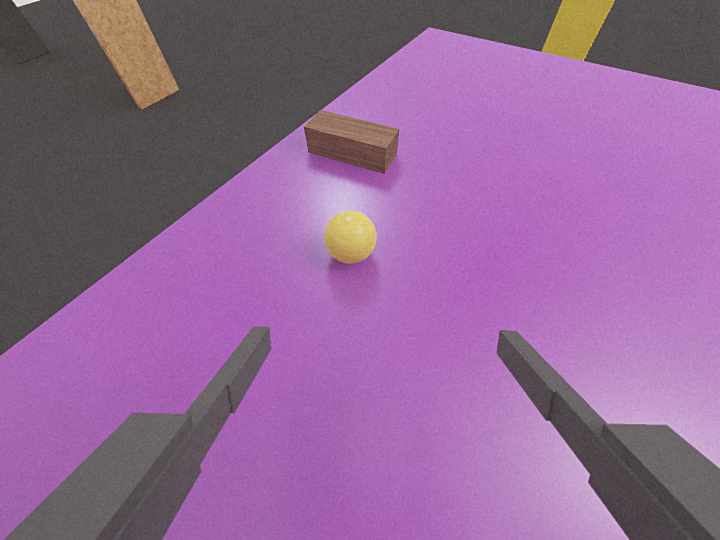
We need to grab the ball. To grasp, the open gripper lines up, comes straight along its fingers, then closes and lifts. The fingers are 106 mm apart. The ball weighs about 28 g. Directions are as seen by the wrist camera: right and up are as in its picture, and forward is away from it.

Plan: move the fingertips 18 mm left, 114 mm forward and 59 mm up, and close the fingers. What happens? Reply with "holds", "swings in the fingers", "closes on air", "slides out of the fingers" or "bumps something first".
holds

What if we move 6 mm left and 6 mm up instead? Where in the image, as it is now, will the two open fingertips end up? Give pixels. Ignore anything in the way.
(258, 324) and (485, 328)

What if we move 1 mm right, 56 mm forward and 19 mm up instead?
(297, 289) and (461, 291)

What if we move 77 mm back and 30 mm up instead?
(172, 281) and (655, 287)

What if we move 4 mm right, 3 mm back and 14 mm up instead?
(277, 308) and (509, 311)

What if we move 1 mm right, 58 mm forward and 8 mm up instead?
(297, 306) and (458, 308)

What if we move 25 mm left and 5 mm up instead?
(218, 327) and (444, 330)

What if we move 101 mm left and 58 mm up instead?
(56, 214) and (279, 215)

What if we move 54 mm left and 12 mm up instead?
(155, 312) and (380, 315)
